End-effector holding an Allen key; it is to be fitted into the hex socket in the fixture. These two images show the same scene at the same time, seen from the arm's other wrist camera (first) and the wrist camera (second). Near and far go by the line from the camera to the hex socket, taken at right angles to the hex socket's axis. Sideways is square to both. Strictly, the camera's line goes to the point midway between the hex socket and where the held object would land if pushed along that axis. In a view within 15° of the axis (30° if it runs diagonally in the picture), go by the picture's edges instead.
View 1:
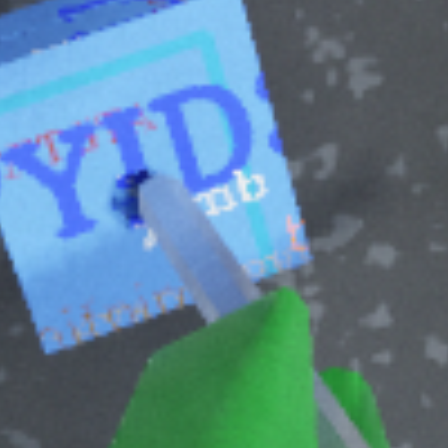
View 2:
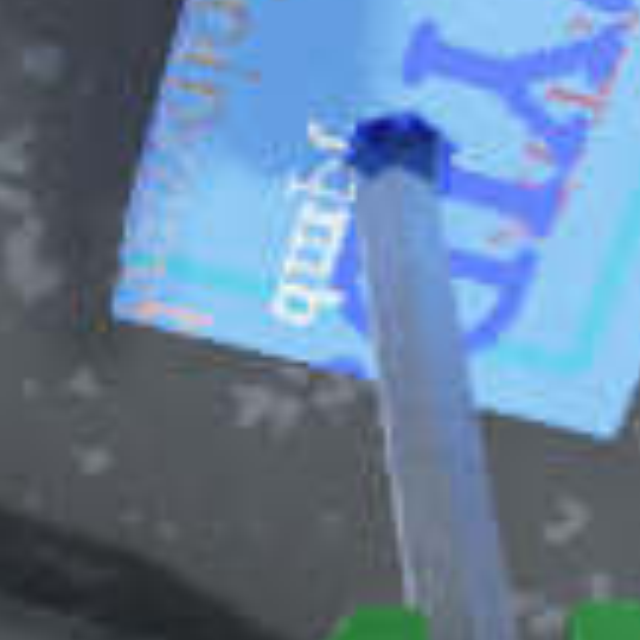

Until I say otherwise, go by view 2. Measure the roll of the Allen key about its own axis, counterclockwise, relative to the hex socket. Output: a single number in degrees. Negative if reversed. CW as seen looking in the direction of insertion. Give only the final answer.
15
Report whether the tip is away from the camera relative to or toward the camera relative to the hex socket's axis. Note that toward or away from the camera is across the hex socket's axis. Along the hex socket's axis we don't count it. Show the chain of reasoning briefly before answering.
View 2: tip at (394, 201), hex socket at (400, 159)
View 1: tip at (160, 195), hex socket at (139, 198)
Let g be the gap along the axis, d the offset away from view 2's camera, and s the offset to the right in view 2
s ≈ -0.3 mm
In view 2 it looks 2.1 mm out along the axis: 0.5 g + 0.87 d = 2.1
In view 1 it looks 1.7 mm across the axis (right is positive): 0.99 d - 0.16 s = 1.7
Solving: g = 1.3 mm, d = 1.7 mm
=> Away
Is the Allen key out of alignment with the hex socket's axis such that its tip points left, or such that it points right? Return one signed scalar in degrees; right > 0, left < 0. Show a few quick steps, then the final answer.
Tip at (394, 201)
30 mm back along its center line: (460, 616)
If it were straight, that would be at (393, 586)
The difference has a component of 67.7 px right
At about 24.81 px/mm, that's 67.7 / 24.81 = 2.7 mm
Its rear end leans asin(2.7 / 30) = 5° that way, so its tip points left
=> -5
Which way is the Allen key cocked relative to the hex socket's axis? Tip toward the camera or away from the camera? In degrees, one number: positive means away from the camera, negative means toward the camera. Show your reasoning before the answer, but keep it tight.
If it were straight, the Allen key would be seen about 31° from end-on
It's seen about 34° from end-on
Its rear end leans 34 - 31 = 3° away from the camera, so its tip points toward the camera
=> -3
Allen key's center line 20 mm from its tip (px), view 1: (215, 280)
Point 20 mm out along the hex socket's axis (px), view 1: (192, 308)
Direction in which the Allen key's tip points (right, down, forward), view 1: [-0.23, -0.37, 0.90]
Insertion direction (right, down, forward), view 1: [-0.23, -0.47, 0.85]
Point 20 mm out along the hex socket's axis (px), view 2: (399, 392)
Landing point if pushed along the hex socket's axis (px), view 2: (394, 188)
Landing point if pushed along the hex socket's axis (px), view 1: (157, 189)
